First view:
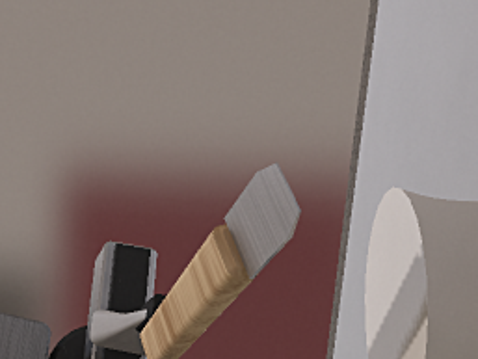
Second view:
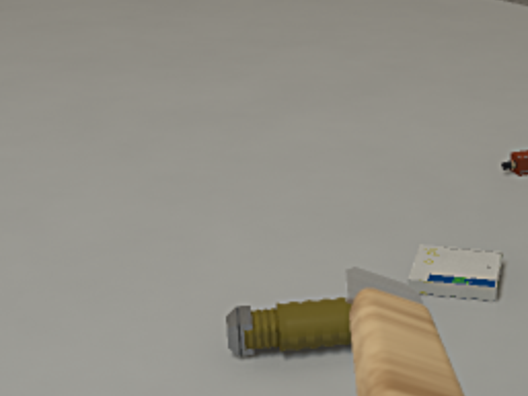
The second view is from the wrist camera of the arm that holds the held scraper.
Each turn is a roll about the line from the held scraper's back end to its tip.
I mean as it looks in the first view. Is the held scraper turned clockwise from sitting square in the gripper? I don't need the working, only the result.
no
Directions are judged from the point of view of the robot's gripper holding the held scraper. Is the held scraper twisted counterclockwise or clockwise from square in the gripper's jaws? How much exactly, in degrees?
clockwise, 21 degrees
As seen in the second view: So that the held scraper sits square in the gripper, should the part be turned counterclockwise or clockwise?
counterclockwise
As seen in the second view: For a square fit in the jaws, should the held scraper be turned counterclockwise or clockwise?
counterclockwise
